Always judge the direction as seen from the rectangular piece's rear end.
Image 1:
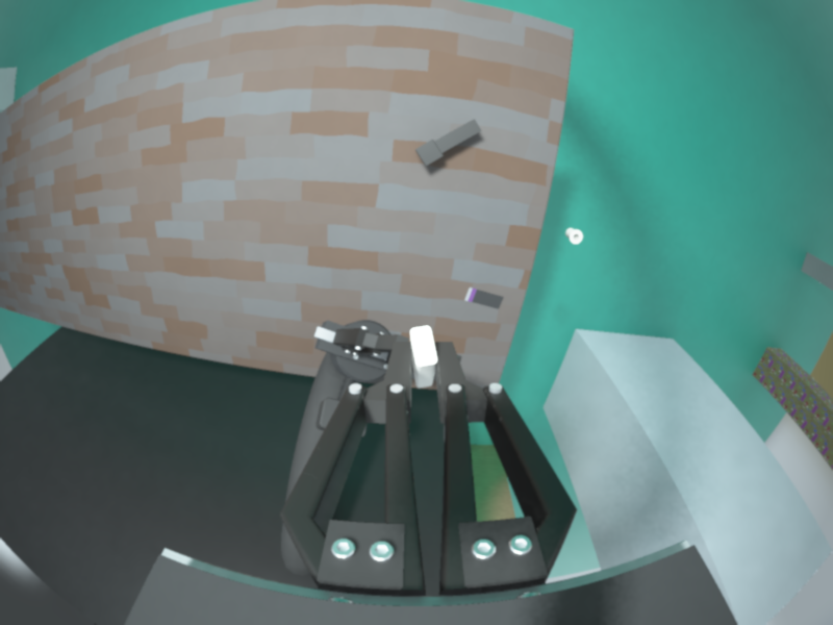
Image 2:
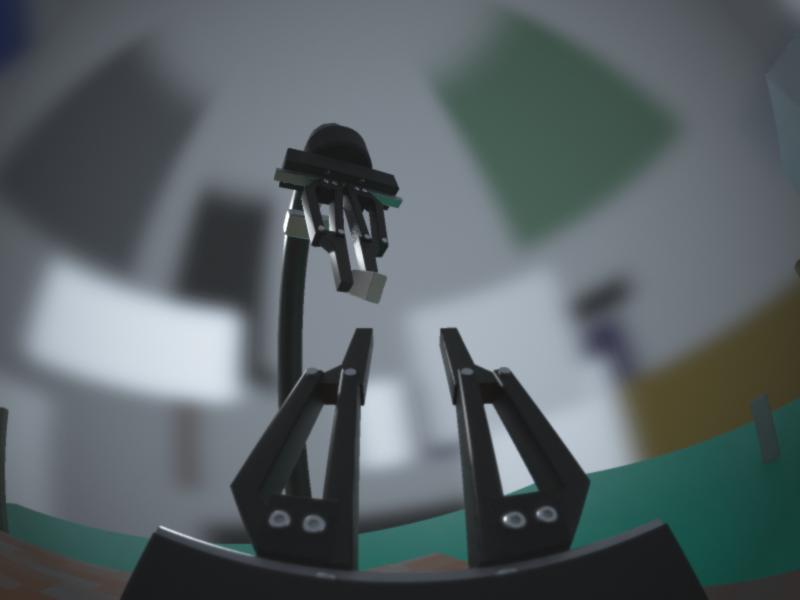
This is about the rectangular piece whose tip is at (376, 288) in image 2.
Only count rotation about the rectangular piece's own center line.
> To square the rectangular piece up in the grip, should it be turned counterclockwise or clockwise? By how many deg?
10.0 degrees clockwise
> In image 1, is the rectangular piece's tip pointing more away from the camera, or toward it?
away
